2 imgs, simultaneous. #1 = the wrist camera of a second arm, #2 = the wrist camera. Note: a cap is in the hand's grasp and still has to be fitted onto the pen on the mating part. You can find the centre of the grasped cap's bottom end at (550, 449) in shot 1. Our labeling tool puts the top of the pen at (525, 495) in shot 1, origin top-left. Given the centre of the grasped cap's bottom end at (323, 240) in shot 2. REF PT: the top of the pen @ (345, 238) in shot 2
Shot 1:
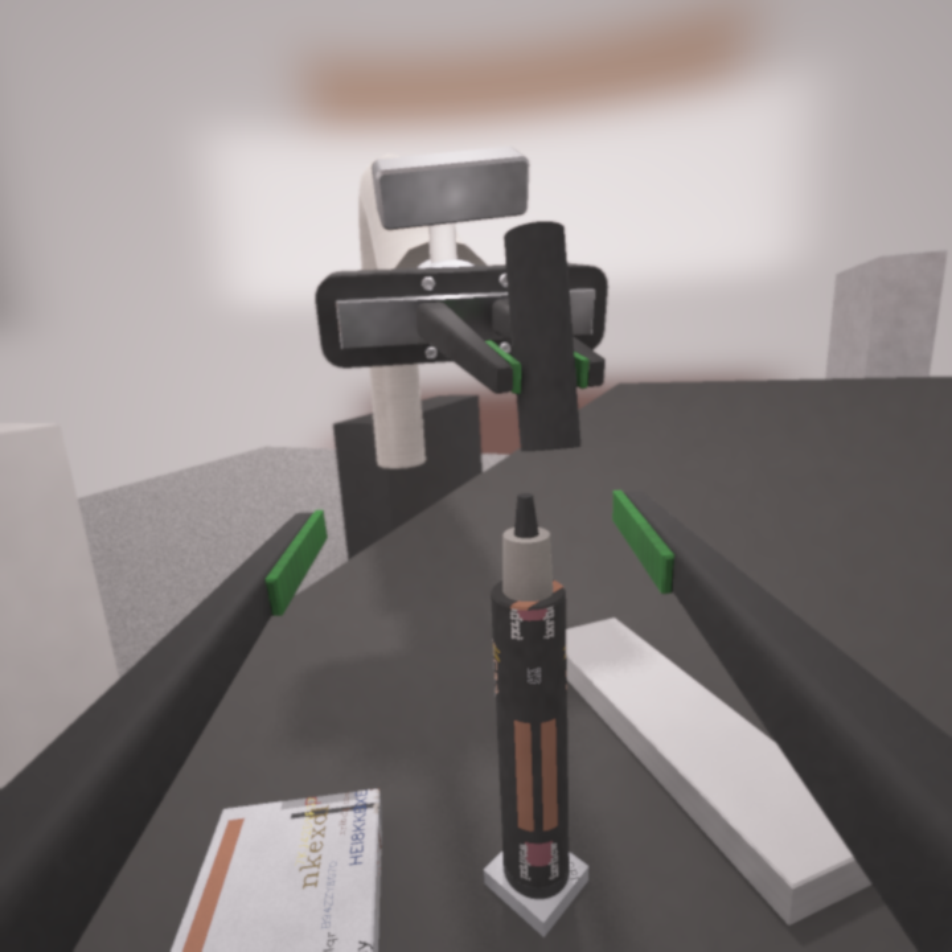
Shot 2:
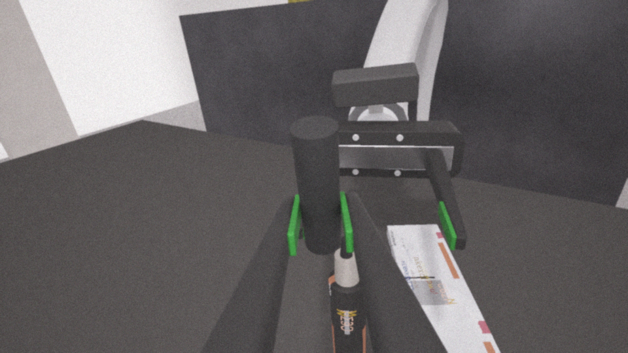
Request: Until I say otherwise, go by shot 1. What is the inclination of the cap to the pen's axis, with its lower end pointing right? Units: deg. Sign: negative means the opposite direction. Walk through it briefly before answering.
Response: Lower end at (550, 449)
50 mm back along its center line: (535, 253)
If it were straight, that would be at (547, 243)
The difference has a component of 11.4 px left
At about 4.12 px/mm, that's 11.4 / 4.12 = 2.8 mm
Its upper end leans asin(2.8 / 50) = 3° that way, so its lower end points right
So: 3
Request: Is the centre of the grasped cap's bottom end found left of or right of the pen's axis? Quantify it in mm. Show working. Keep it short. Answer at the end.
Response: Lower end at (550, 449), pen at (525, 495)
Gap along the axis ≈ 8.3 mm
Pushed straight on, it lands at (551, 480)
Its miss has a component of 26.3 px right
Scale that way ≈ 4.01 px/mm
Offset = 26.3 / 4.01 = 6.6 mm
So: Right, 6.6 mm
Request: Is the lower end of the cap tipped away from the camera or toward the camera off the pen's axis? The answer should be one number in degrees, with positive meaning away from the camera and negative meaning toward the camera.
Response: -10
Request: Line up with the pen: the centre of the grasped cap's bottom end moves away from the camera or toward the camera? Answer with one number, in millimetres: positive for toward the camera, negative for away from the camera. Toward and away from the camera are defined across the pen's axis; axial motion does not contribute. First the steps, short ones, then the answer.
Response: Shot 1: lower end at (550, 449), pen at (525, 495)
Shot 2: lower end at (323, 240), pen at (345, 238)
Let g be the gap along the axis, d the offset away from shot 1's camera, and s the offset to the right in shot 1
s ≈ 6.6 mm
In shot 1 it looks 11.8 mm out along the axis: 0.96 g + 0.28 d - 0.01 s = 11.8
In shot 2 it looks -0.9 mm out along the axis: 0.78 g - 0.61 d + 0.14 s = -0.9
Solving: g = 8.4 mm, d = 13.7 mm
So: 13.7
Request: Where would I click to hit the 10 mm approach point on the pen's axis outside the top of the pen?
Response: (524, 454)
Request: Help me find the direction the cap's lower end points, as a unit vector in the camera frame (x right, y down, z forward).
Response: [0.09, 0.99, 0.06]
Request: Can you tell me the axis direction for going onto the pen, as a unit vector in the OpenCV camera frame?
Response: [0.06, 0.97, 0.24]
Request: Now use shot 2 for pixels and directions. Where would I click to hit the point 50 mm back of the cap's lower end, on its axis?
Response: (315, 140)
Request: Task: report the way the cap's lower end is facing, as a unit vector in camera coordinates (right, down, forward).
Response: [0.07, 0.79, 0.61]
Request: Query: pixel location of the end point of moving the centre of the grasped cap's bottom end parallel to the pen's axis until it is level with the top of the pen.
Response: (324, 255)
